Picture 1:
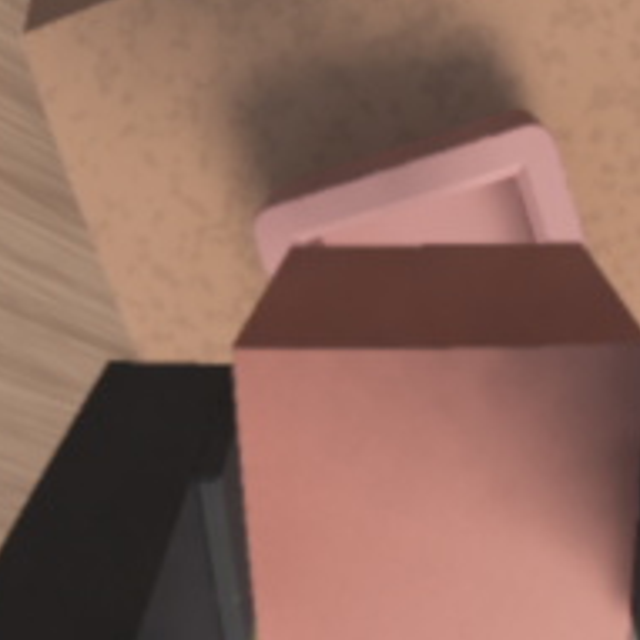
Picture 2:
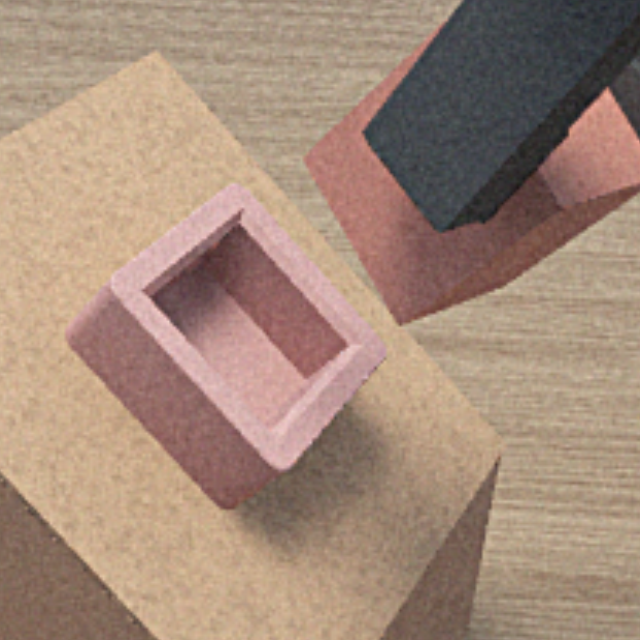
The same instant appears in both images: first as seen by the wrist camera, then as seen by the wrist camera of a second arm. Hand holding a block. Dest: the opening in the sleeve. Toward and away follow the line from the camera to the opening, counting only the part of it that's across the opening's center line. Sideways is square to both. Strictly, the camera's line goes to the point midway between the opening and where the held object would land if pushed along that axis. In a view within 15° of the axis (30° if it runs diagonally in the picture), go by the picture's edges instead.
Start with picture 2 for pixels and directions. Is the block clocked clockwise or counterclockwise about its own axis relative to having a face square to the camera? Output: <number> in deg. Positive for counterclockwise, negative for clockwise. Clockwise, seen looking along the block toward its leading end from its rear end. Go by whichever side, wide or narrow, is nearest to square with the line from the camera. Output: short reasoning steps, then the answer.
Across its leading end, its midline runs from x=360, y=146 to x=453, y=306
Square to the camera, that would run from x=348, y=151 to x=464, y=299
So it's rolled about 14° clockwise
So: -14
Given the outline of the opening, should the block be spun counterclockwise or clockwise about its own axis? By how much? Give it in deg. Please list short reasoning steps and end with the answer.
Across its leading end, its midline runs from x=360, y=146 to x=453, y=306
Matched to the opening, that would run from x=345, y=153 to x=466, y=296
So it's rolled about 17° clockwise
So: 17° counterclockwise
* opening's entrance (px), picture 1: x=443, y=311
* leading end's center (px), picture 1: x=437, y=379
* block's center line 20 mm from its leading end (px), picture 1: x=439, y=443
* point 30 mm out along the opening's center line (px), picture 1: x=448, y=376
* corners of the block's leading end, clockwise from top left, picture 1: x=291, y=244, x=581, y=241, x=572, y=499, x=304, y=502
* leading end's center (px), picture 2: x=406, y=225
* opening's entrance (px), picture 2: x=259, y=318
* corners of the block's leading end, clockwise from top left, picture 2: x=301, y=158, x=414, y=135, x=503, y=287, x=397, y=327
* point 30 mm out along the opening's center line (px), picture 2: x=342, y=244
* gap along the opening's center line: 44.4 mm
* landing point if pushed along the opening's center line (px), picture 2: x=277, y=337
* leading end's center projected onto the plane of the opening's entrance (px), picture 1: x=432, y=282
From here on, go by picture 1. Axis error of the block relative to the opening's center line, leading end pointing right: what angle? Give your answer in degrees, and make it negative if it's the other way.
0
